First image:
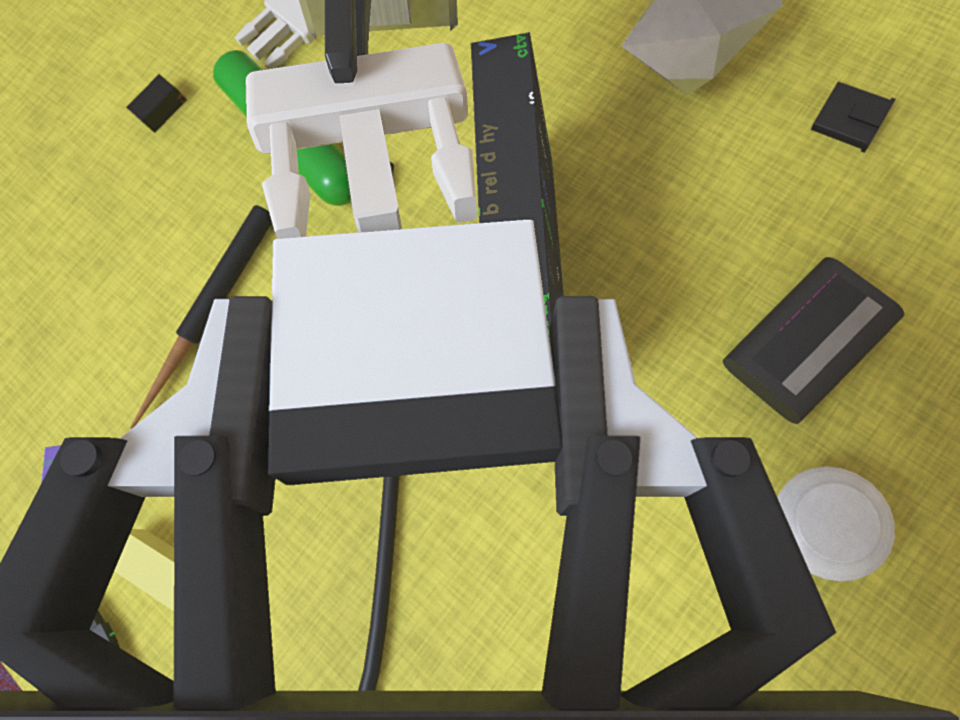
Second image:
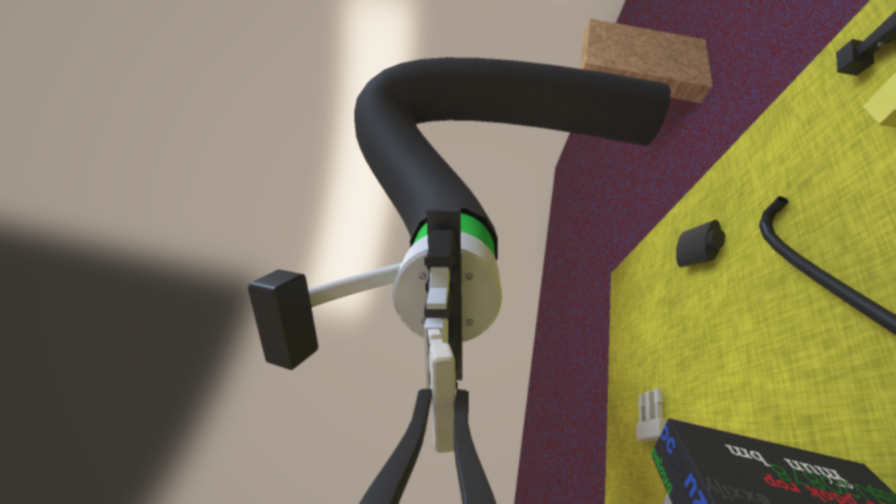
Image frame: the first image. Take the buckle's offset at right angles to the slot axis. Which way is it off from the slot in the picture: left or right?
Left

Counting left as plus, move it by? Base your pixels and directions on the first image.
-4.3 mm

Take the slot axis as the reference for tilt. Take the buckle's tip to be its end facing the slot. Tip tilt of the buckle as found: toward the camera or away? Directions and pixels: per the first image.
As found, the tip is tilted 13° toward the camera.

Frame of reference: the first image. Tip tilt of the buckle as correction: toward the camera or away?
As correction, the tip should be tilted 13° away from the camera.

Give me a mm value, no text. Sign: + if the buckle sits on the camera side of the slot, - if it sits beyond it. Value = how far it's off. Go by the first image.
-1.0

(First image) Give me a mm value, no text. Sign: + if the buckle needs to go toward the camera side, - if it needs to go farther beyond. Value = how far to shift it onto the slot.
1.0

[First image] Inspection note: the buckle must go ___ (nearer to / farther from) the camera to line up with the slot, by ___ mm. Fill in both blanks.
Nearer to, 1.0 mm

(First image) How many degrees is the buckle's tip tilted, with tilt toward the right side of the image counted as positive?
6°

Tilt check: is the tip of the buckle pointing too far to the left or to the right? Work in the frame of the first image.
right
